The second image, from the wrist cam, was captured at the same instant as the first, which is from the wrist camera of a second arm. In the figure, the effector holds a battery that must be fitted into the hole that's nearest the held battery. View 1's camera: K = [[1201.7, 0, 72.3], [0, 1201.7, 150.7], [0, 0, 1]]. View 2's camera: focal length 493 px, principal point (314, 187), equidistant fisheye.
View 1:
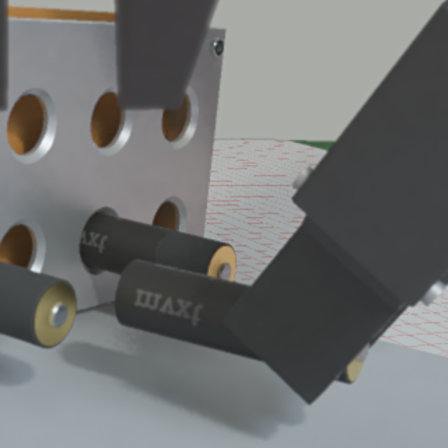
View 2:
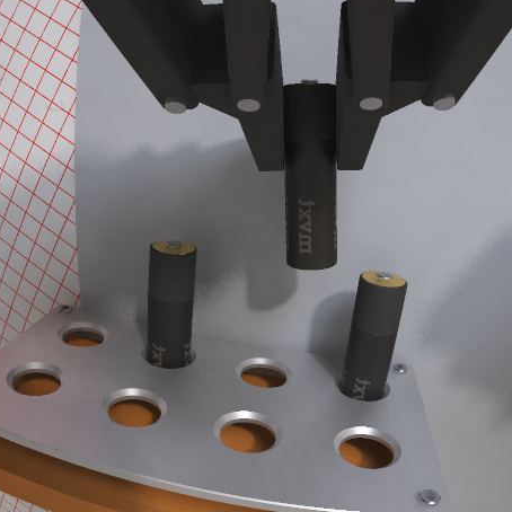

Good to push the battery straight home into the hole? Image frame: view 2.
No. Swing the battery's tail end 9° right, pivoting on its leading end. Move the battery 10 mm left and 2 mm farther from the camera. Then slide it straight in.
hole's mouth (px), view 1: (21, 255)
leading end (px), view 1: (129, 292)
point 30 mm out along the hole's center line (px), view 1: (121, 284)
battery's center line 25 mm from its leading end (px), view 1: (238, 318)
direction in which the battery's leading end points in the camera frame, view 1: [-0.86, -0.16, 0.49]
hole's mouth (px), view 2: (264, 372)
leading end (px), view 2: (311, 263)
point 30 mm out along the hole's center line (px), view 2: (274, 285)
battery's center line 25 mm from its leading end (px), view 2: (310, 176)
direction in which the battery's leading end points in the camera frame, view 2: [0.01, 0.99, 0.15]
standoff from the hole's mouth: 39 mm
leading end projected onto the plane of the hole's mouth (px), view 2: (294, 380)
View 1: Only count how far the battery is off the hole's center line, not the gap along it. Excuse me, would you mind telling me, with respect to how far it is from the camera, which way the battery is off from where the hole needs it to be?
Too near the camera
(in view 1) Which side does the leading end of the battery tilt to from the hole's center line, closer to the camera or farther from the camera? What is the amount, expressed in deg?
8° closer
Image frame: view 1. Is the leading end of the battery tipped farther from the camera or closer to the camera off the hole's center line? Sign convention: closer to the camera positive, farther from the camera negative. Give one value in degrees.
8
